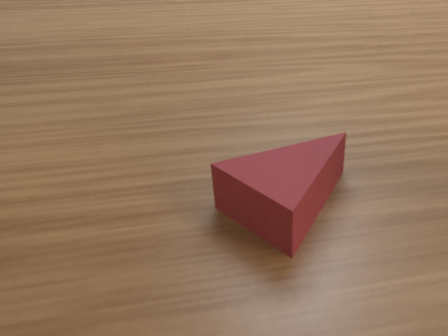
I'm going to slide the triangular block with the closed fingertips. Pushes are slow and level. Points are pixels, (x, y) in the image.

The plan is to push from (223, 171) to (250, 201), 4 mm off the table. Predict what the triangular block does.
It slides, and turns counterclockwise by about 35° (seen from above).
